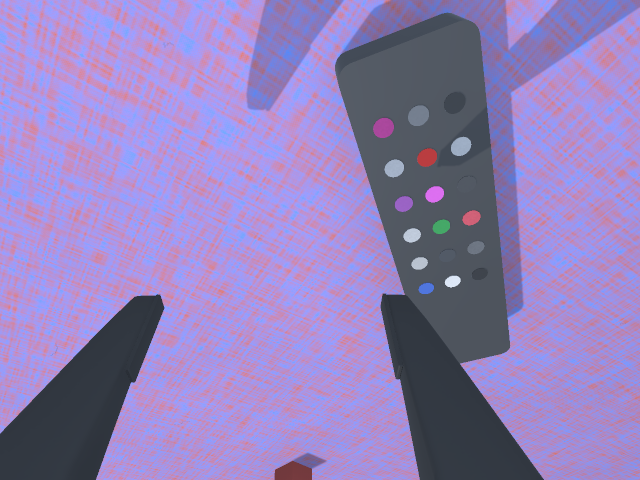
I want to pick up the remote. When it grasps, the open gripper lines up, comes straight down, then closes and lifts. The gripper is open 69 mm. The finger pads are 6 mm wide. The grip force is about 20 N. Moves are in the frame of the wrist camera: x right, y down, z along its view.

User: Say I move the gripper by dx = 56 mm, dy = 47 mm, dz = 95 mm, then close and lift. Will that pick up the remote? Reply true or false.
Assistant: false

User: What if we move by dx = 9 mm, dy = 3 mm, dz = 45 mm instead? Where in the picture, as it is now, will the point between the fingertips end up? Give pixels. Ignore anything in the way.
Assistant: [306, 291]

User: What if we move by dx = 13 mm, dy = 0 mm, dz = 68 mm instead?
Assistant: [315, 278]

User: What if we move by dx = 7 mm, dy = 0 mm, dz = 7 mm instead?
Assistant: [296, 297]

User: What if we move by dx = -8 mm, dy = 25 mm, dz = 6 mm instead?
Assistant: [251, 372]
